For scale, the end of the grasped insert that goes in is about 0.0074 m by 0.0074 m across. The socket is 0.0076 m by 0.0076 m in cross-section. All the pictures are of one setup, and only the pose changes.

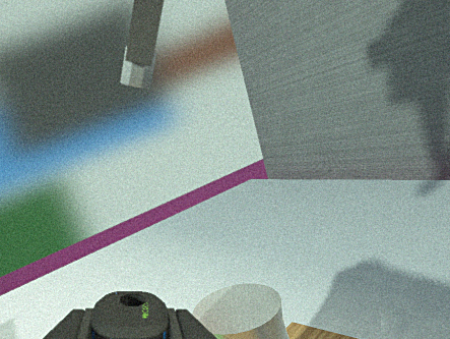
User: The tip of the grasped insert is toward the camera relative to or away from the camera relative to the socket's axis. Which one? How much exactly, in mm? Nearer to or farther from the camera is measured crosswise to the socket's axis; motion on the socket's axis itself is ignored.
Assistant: away, 3.4 mm
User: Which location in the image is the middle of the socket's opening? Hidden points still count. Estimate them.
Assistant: (132, 299)
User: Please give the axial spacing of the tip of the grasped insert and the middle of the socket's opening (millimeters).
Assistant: 57.9 mm

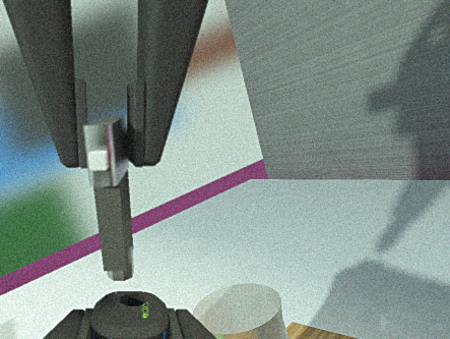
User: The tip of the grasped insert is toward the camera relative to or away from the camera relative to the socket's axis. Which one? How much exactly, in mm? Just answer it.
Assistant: toward, 0.2 mm
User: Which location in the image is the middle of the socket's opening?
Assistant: (132, 299)
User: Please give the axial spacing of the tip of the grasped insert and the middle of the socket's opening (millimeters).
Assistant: 8.3 mm

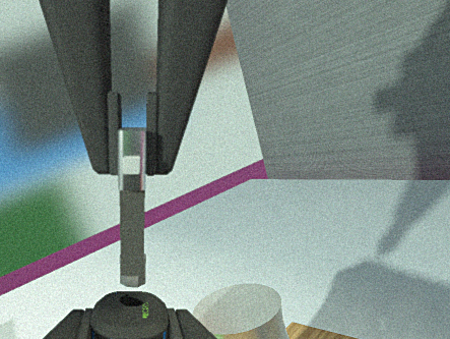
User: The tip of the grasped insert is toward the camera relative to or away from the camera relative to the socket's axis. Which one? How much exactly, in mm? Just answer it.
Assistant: 0.0 mm
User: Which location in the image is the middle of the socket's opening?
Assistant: (132, 299)
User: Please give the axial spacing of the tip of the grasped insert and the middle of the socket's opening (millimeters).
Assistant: 5.9 mm

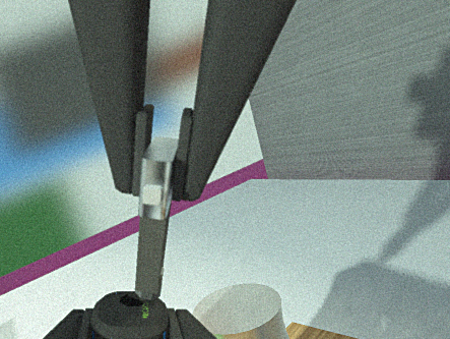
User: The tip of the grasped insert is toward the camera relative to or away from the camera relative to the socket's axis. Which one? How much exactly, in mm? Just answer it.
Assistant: toward, 0.2 mm
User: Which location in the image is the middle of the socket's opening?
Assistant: (132, 299)
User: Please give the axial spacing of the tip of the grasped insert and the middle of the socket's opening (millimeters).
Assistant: 2.7 mm

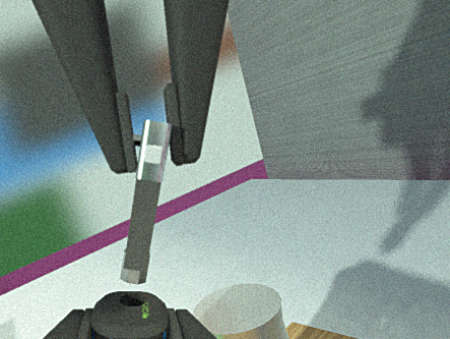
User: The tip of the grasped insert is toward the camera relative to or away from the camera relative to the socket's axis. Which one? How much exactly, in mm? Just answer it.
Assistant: toward, 1.5 mm
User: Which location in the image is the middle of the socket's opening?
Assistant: (132, 299)
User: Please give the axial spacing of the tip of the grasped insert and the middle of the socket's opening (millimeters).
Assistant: 7.4 mm

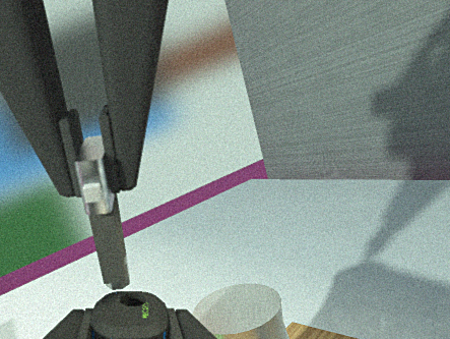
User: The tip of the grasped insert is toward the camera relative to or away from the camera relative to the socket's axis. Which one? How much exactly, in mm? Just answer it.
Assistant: away, 6.0 mm
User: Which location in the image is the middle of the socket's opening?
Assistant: (132, 299)
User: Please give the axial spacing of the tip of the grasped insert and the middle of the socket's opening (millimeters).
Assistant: 2.7 mm

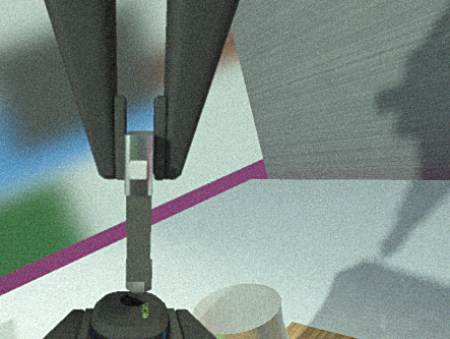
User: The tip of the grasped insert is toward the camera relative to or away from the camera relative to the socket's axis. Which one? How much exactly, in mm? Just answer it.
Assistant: toward, 1.7 mm
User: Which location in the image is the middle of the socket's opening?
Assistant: (132, 299)
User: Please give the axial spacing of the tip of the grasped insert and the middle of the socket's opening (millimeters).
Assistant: 5.1 mm

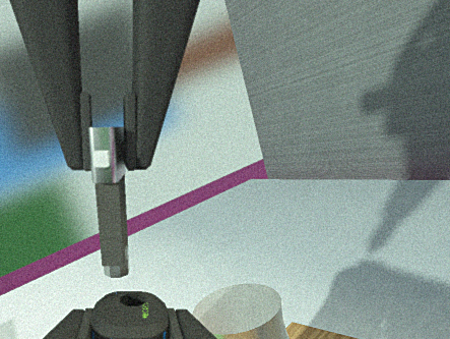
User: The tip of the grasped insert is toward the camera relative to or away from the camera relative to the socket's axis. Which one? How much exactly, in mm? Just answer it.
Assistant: away, 5.6 mm
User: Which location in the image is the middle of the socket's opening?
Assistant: (132, 299)
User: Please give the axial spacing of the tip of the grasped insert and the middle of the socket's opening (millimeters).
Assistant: 6.1 mm
